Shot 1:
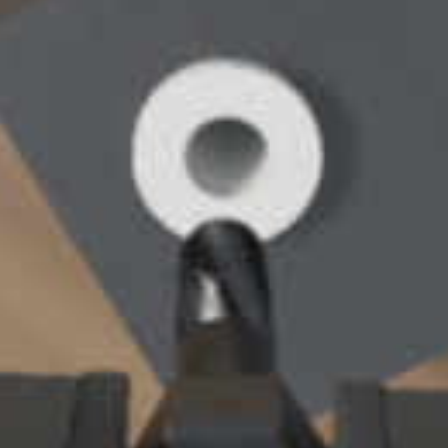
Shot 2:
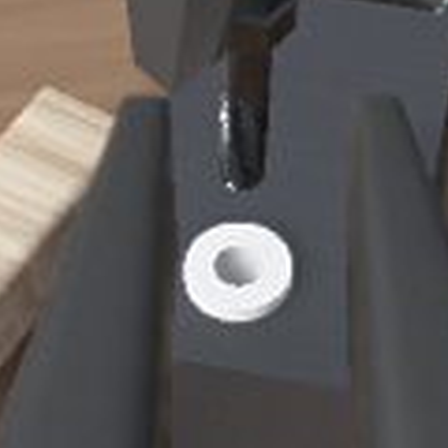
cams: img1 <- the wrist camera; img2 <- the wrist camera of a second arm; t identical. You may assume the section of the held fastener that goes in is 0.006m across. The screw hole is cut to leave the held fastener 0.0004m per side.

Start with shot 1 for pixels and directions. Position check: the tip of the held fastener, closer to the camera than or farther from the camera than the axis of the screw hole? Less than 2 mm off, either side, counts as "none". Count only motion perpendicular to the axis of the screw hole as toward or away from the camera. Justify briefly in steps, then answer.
Shot 1: tip at [222, 256], screw hole at [226, 158]
Shot 2: tip at [241, 173], screw hole at [238, 265]
Let g be the gap along the axis, d the offset away from shot 1's camera, and s the offset to the right in shot 1
s ≈ 0.0 mm
In shot 1 it looks 6.5 mm out along the axis: 0.3 g + 0.96 d = 6.5
In shot 2 it looks 11.4 mm out along the axis: 0.6 g - 0.55 d + 0.58 s = 11.4
Solving: g = 19.6 mm, d = 0.6 mm
=> none
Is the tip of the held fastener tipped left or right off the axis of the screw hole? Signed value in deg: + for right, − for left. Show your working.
Tip at [222, 256]
20 mm back along its center line: [226, 391]
If it were straight, that would be at [218, 381]
The difference has a component of 8.7 px right
At about 18.05 px/mm, that's 8.7 / 18.05 = 0.5 mm
Its tail end leans asin(0.5 / 20) = 1° that way, so its tip points left
=> -1
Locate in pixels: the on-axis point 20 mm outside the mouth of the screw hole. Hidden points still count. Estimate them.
[223, 248]
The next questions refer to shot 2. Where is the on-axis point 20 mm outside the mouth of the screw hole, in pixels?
[238, 169]
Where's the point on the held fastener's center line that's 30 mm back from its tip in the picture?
[251, 10]
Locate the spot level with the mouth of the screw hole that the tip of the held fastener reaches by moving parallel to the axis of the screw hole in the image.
[241, 268]
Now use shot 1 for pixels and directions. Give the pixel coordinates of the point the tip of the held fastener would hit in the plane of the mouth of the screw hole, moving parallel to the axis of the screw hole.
[226, 166]
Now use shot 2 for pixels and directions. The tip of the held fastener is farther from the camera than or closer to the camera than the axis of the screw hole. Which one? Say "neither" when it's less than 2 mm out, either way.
neither
